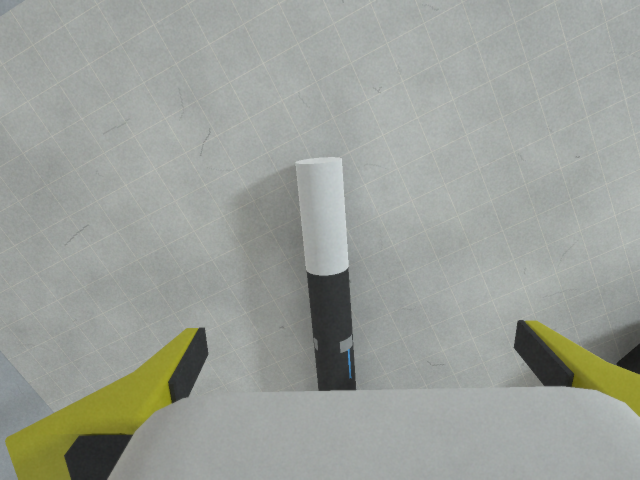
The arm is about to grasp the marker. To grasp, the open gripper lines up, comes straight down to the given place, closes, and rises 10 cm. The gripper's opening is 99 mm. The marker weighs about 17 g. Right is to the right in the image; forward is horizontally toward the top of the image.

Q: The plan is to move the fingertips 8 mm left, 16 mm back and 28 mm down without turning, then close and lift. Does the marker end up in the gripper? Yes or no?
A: Yes

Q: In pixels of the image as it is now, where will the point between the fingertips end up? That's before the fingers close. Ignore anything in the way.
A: (331, 333)

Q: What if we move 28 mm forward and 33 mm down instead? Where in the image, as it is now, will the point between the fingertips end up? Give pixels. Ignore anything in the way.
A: (354, 223)

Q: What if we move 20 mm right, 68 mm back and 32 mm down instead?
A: (392, 430)

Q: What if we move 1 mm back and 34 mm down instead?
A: (352, 292)

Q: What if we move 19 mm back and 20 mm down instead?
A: (353, 352)

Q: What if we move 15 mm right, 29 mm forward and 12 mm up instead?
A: (423, 268)

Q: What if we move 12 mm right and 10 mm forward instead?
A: (398, 309)

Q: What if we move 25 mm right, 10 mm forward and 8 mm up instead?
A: (449, 322)

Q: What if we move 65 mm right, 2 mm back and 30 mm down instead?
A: (518, 299)
